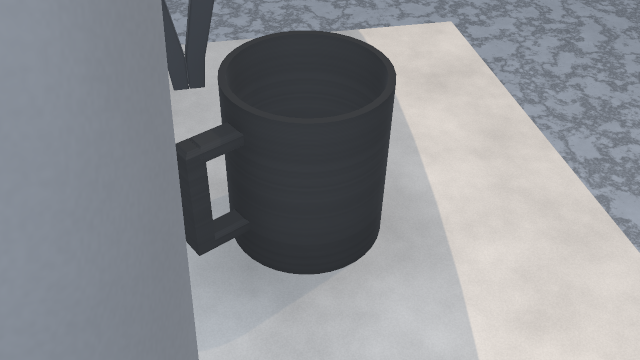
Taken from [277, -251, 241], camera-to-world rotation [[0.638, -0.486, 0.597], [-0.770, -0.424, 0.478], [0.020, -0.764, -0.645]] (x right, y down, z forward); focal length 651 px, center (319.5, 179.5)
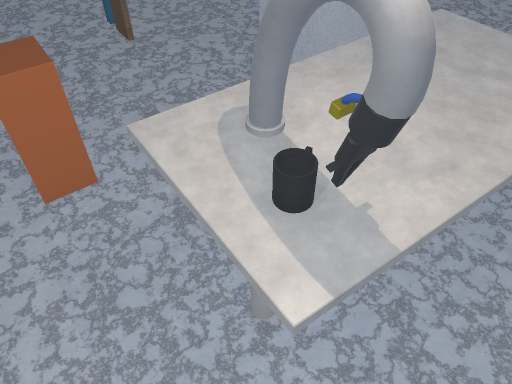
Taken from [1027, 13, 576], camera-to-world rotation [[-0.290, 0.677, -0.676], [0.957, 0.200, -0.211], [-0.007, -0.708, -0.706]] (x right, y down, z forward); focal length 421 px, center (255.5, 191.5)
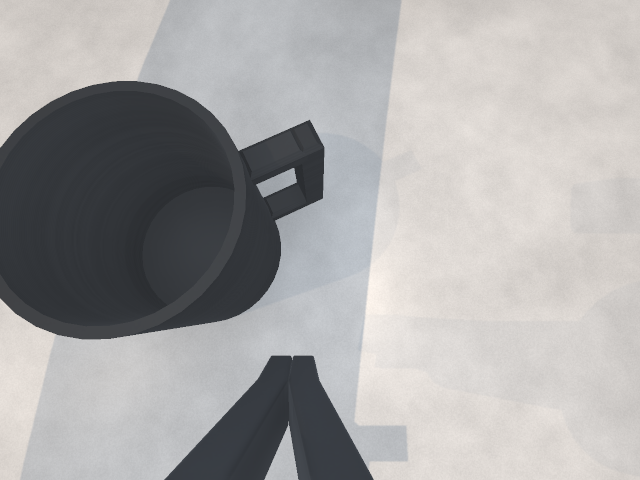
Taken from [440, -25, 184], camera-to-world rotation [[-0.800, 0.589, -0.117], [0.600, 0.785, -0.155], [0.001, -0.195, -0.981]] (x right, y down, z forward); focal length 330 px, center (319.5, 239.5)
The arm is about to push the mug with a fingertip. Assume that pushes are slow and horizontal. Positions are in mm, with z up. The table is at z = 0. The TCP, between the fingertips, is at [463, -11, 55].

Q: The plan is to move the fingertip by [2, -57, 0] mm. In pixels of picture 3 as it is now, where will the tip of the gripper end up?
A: [202, 258]

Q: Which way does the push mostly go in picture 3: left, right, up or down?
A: up

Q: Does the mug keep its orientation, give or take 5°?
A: Yes.

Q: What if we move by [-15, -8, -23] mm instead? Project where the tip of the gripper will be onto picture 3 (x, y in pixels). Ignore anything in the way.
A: [314, 329]

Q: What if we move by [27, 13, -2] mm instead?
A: [252, 454]

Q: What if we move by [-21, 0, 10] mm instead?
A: [339, 345]

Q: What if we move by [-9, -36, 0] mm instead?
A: [256, 283]

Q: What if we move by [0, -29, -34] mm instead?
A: [263, 311]

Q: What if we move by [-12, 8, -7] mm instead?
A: [331, 372]

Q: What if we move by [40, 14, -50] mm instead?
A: [251, 432]

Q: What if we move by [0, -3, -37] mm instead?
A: [296, 355]
